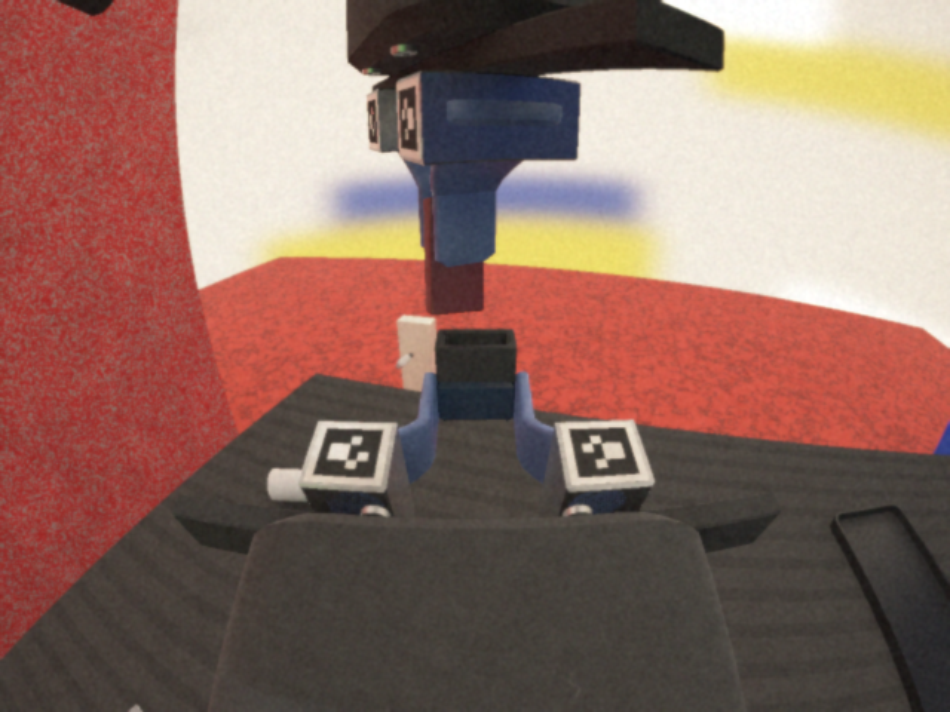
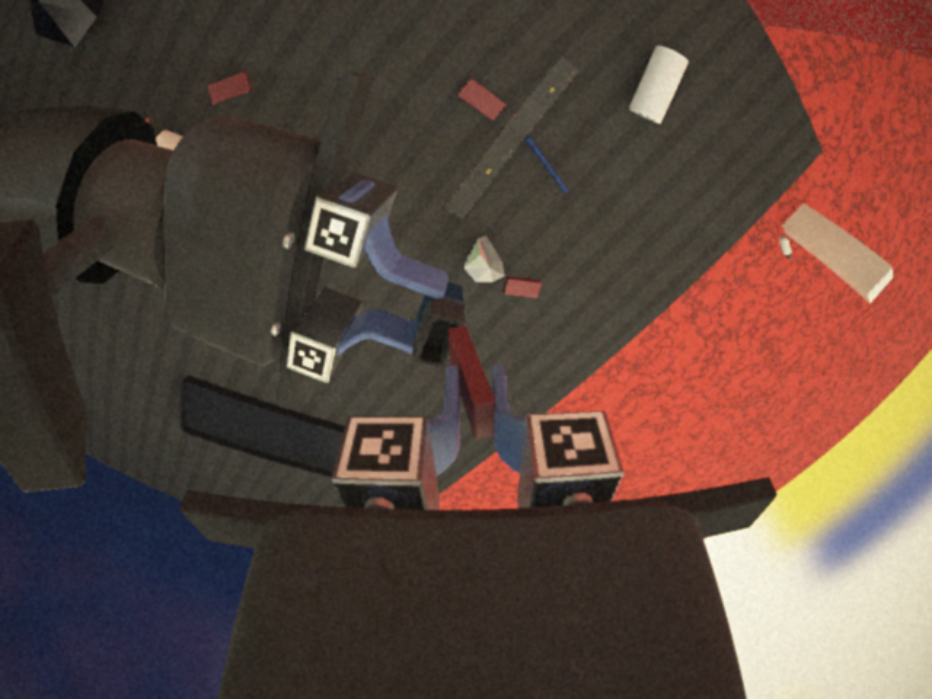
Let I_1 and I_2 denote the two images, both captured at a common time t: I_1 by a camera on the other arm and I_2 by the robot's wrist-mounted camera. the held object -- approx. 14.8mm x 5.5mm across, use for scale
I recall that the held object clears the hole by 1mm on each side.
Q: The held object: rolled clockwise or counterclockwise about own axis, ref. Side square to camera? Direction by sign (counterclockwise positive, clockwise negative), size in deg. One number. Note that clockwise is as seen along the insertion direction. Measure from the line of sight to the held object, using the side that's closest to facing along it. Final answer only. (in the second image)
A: -12.2
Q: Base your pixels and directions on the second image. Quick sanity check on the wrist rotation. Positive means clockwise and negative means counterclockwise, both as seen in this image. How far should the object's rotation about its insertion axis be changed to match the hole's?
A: 23.4°
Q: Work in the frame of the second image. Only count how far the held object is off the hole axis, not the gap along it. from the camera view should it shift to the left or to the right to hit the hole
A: to the left
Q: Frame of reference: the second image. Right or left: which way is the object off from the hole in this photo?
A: It's off to the right.
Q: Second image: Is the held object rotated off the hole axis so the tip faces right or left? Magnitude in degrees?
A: left, 11.1°
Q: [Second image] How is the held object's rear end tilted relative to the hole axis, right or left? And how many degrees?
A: right, 11.1°
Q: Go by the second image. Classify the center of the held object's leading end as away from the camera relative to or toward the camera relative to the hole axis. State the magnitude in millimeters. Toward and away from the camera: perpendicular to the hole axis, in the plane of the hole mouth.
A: toward, 3.4 mm
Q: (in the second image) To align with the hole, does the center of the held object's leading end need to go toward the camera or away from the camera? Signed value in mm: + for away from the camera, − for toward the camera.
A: +3.4
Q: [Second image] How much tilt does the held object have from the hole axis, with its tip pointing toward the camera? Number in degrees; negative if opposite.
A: +4.3
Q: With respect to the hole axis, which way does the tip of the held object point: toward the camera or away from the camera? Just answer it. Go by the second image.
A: toward
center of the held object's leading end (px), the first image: (455,311)
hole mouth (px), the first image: (475,337)
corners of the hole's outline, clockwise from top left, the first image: (444,331), (507,330), (509,343), (442,344)
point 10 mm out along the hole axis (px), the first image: (475,301)
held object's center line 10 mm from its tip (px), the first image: (454,273)
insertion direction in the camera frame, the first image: [0.00, 0.88, 0.48]
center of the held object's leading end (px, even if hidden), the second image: (457,344)
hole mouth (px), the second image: (438,343)
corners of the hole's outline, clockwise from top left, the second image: (435,319), (458,326), (440,365), (418,359)
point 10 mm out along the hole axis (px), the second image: (438,364)
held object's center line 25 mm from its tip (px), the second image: (480,408)
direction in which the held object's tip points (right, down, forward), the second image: [-0.25, -0.67, 0.70]
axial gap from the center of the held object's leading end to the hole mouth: 5.4 mm
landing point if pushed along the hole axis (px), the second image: (456,334)
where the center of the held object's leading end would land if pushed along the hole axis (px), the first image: (455,330)
